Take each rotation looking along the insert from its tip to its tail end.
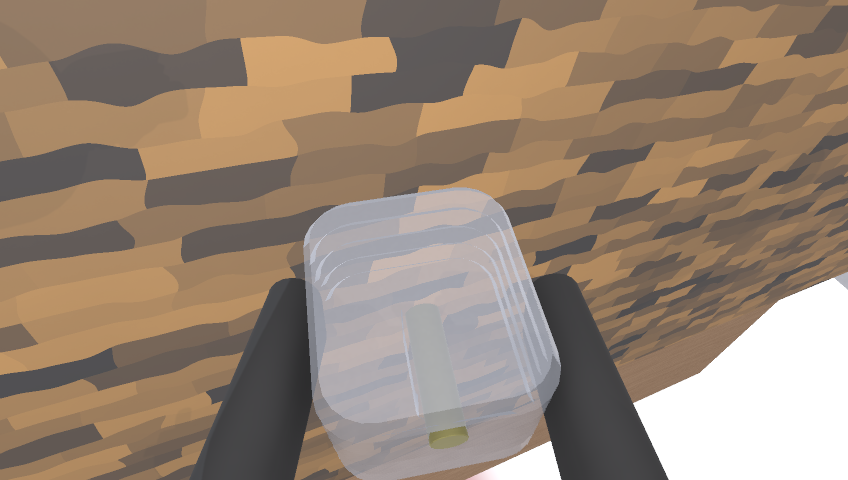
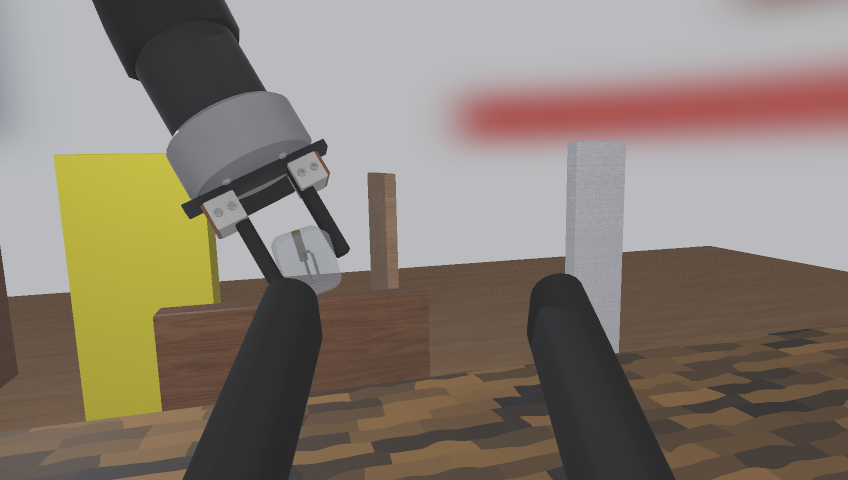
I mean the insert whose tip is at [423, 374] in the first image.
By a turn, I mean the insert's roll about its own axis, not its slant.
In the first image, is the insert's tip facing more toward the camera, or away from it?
away

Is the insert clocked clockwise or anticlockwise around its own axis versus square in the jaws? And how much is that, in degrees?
10 deg clockwise

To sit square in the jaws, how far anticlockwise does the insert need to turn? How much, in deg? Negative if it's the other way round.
10
